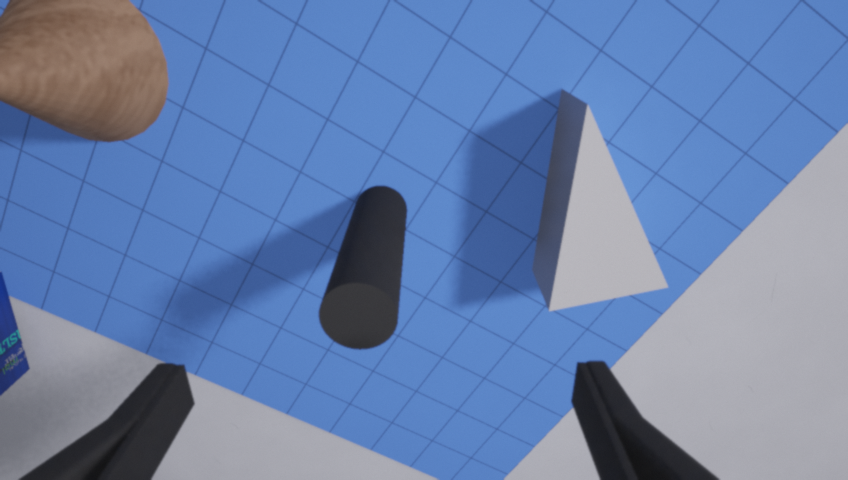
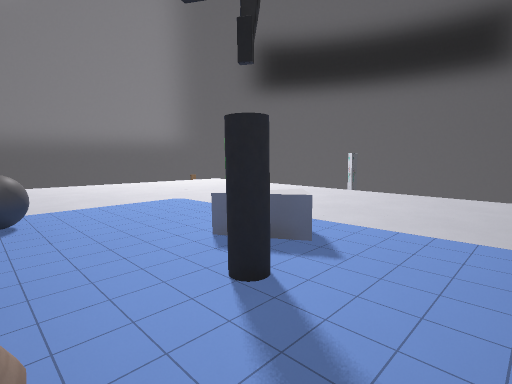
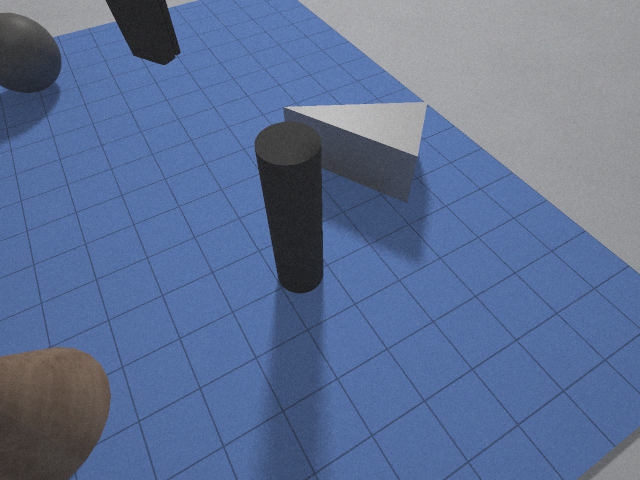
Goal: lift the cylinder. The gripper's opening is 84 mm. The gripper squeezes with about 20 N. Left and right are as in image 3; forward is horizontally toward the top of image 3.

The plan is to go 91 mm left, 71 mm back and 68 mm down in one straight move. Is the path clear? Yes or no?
Yes
